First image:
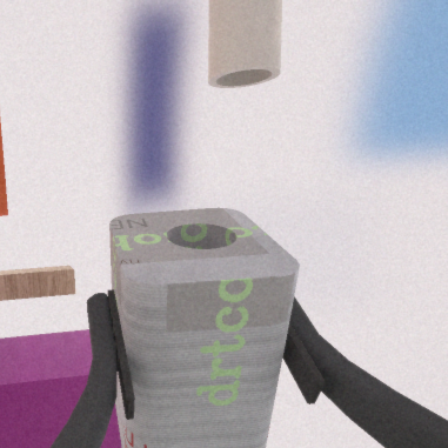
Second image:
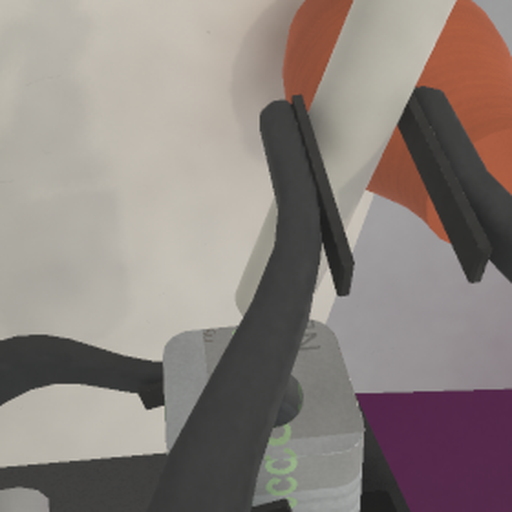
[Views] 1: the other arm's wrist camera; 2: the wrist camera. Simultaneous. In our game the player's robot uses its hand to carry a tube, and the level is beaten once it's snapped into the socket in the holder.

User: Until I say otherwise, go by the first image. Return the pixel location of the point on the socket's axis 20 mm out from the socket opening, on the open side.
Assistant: (207, 140)
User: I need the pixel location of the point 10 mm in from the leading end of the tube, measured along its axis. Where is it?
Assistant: (244, 19)
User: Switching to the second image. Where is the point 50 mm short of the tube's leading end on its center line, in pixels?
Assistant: (377, 58)
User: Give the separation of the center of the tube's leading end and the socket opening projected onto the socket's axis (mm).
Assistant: 30.6 mm
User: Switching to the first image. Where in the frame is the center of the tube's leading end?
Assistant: (243, 78)
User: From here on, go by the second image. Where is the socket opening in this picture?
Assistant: (266, 395)
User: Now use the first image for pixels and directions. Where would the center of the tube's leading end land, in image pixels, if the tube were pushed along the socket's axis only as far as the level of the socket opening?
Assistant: (228, 233)
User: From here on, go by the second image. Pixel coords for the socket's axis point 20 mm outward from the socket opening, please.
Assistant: (264, 323)
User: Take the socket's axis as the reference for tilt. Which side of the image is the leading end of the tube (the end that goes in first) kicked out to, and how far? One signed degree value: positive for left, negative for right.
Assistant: 19.4°
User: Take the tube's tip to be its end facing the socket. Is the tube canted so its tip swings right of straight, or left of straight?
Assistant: Left
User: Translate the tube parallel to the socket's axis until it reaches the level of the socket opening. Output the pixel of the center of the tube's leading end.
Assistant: (272, 421)
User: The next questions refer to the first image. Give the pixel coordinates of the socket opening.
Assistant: (200, 235)
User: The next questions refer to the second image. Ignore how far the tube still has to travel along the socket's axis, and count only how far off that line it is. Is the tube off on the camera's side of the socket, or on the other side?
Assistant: the camera's side
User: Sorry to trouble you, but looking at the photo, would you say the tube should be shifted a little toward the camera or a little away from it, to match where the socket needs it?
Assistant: away
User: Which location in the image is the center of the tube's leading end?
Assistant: (268, 305)
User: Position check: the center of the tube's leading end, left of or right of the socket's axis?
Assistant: Right
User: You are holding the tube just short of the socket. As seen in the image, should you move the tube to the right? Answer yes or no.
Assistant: No
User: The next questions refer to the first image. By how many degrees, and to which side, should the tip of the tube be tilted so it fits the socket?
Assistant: 4.3° to the left
